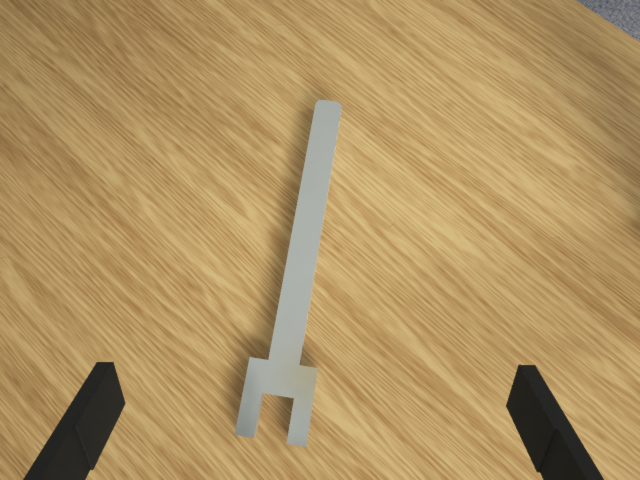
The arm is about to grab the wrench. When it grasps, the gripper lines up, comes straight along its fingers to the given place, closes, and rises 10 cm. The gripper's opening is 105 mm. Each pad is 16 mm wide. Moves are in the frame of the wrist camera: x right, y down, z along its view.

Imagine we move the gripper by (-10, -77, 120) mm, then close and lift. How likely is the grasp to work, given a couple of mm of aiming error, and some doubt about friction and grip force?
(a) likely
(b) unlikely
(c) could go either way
b
